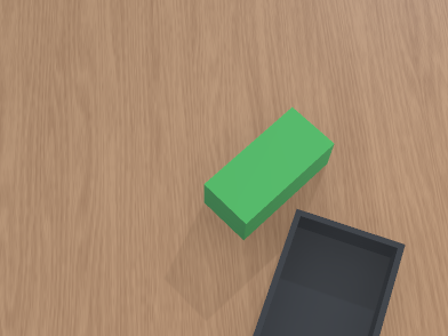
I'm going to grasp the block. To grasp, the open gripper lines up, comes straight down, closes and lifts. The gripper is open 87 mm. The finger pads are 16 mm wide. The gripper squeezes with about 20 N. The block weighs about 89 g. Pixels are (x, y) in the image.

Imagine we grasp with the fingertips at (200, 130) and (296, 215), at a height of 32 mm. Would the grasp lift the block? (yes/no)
no
